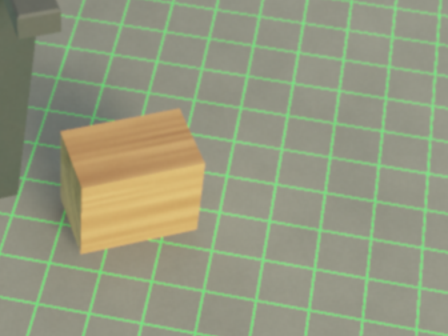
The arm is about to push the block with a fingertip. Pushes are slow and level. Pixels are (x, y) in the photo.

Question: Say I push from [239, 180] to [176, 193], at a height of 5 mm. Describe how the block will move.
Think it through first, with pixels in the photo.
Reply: In the photo, it goes mostly left.
The center of mass is at [130, 181]. Projected to the push's height, it's at [128, 202].
The push's line passes through the center of mass.
Pushing left, through the center of mass, slides it with almost no turn.
Answer: It slides along with almost no turn.
